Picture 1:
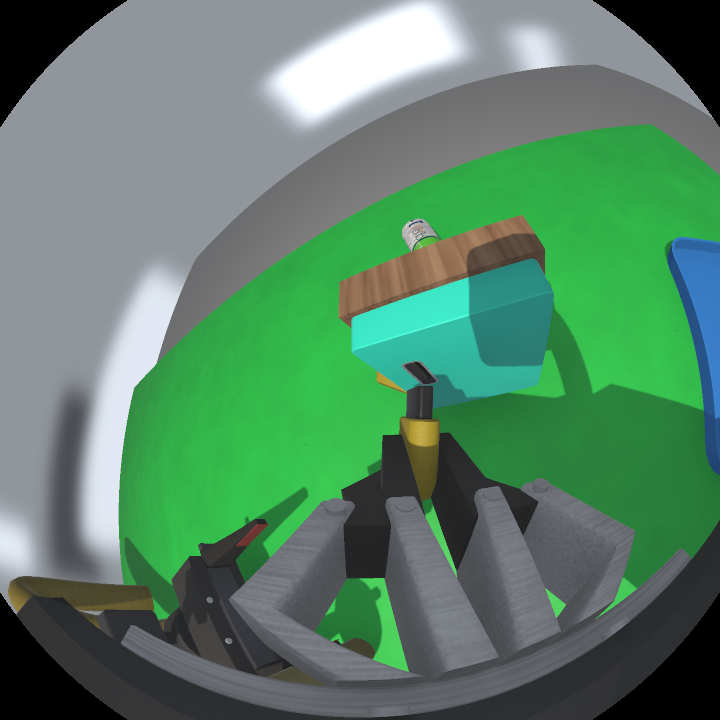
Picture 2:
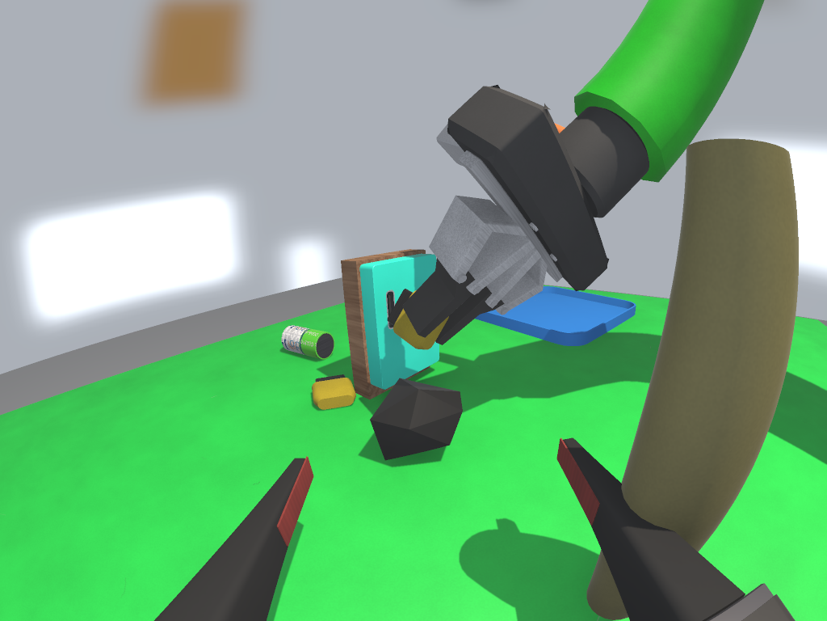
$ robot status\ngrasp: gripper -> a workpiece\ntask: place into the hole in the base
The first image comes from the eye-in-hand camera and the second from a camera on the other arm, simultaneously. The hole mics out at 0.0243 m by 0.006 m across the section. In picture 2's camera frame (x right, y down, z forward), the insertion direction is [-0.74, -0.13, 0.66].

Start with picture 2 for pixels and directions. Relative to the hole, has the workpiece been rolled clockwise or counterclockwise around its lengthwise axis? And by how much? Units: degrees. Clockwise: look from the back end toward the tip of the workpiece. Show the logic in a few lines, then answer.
Across its tip, its midline runs from (388, 321) to (407, 289)
Matched to the hole, that would run from (396, 322) to (399, 288)
So it's rolled about 31° clockwise
Final answer: 31° clockwise
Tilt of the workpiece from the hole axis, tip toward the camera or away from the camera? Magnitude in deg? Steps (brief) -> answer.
Tip at (397, 305)
30 mm back along its center line: (427, 324)
If it were straight, that would be at (435, 312)
The difference has a component of 3.5 px toward the camera
At about 1.05 px/mm, that's 3.5 / 1.05 = 3.3 mm
Its back end leans asin(3.3 / 30) = 6° that way, so its tip points away from the camera
Final answer: 6° away
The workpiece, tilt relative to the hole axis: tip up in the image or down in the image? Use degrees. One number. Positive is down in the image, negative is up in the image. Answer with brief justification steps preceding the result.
Tip at (397, 305)
30 mm back along its center line: (427, 324)
If it were straight, that would be at (435, 312)
The difference has a component of 13.5 px down in the image
At about 1.74 px/mm, that's 13.5 / 1.74 = 7.8 mm
Its back end leans asin(7.8 / 30) = 15° that way, so its tip points up in the image
Final answer: -15
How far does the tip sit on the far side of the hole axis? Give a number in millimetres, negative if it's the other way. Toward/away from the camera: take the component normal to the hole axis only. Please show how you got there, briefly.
Picture 2: tip at (397, 305), hole at (391, 309)
Picture 1: tip at (418, 388), hole at (421, 374)
Let g be the gap along the axis, d the offset away from picture 2's camera, and s the offset downward in picture 2
s ≈ -3.5 mm
In picture 2 it looks 3.6 mm out along the axis: 0.72 g + 0.7 d + 0.01 s = 3.6
In picture 1 it looks -1.6 mm across the axis (right is positive): 1.0 d - 0.07 s = -1.6
Solving: g = 6.8 mm, d = -1.8 mm
Final answer: -1.8
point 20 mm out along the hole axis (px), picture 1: (426, 425)
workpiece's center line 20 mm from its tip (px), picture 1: (416, 443)
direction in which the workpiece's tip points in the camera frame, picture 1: [0.05, -0.98, 0.18]
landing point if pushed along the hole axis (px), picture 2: (390, 304)
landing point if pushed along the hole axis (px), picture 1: (416, 371)
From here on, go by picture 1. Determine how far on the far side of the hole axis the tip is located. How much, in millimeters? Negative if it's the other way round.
-3.6
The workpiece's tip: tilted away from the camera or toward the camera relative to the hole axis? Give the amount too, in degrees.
15° toward
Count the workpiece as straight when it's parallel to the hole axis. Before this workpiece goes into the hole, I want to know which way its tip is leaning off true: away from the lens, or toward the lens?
Toward the lens
